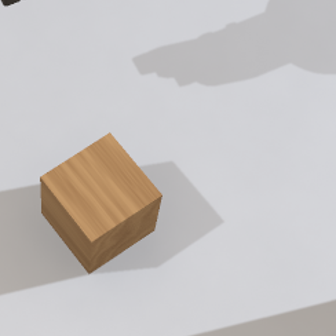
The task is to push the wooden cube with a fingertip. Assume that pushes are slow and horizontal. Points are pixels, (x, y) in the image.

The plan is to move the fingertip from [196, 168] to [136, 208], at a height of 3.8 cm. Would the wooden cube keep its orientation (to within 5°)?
No
